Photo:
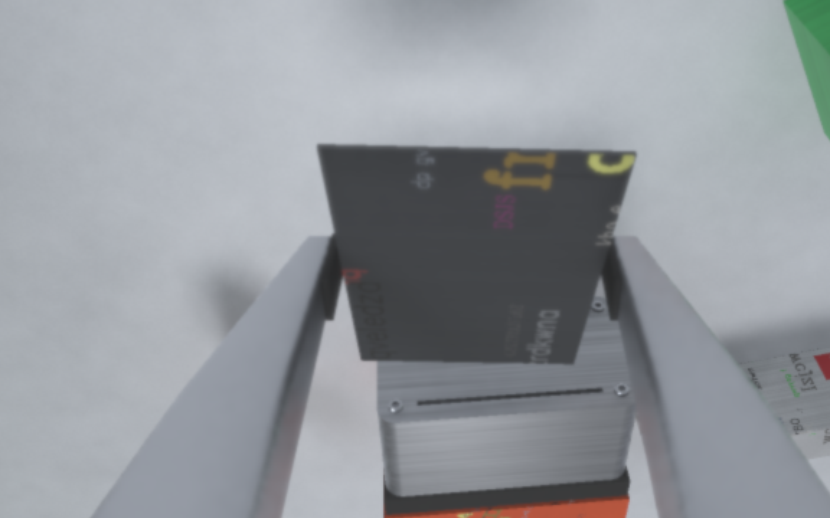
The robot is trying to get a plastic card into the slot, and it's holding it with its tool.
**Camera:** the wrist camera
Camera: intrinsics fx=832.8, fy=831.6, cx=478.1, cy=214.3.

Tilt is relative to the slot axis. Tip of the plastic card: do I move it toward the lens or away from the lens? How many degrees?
Toward the lens, 16°
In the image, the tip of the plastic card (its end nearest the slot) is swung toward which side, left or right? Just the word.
left
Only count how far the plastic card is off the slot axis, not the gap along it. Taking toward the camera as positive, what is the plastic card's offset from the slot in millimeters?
15.5 mm
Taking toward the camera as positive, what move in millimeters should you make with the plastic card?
-15.5 mm
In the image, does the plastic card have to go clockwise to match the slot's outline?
No.
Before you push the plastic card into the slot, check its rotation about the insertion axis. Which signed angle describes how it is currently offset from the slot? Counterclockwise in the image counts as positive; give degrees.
-5°
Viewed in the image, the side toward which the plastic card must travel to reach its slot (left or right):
Right
